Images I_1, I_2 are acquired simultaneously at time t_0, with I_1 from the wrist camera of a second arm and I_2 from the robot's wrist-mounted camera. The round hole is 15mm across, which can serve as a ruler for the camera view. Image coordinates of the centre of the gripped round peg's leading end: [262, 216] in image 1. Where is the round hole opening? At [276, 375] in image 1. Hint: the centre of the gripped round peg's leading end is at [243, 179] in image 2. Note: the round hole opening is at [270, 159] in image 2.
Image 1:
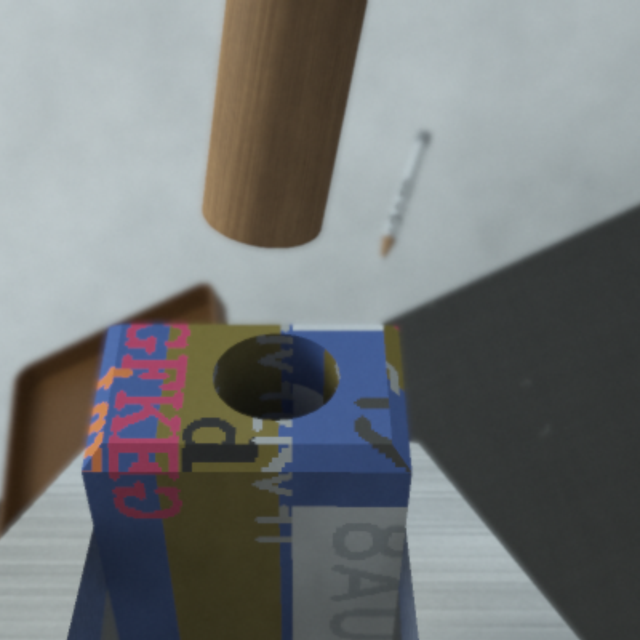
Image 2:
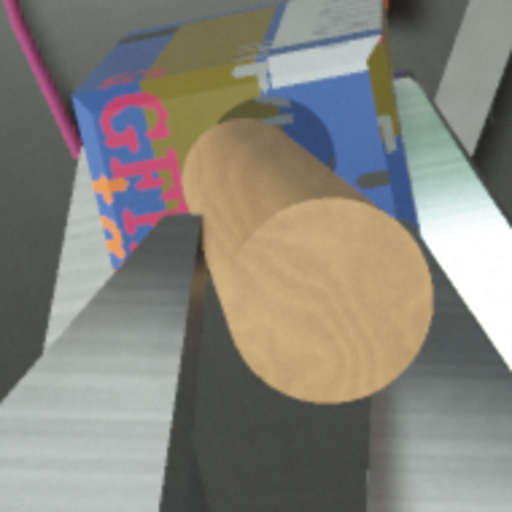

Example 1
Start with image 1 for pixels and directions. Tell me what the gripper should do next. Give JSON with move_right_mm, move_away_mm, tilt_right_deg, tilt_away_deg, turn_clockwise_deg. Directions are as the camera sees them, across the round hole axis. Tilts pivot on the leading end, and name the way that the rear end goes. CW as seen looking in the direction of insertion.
{"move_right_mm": 1.1, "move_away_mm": -2.6, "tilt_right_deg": -10, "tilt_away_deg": -5, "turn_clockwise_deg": 0}
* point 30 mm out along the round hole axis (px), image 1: [271, 149]
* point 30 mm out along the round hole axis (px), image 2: [253, 224]
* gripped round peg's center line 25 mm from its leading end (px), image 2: [262, 206]
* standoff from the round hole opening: 20.4 mm
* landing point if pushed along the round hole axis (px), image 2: [256, 139]
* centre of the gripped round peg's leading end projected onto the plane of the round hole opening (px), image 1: [266, 360]
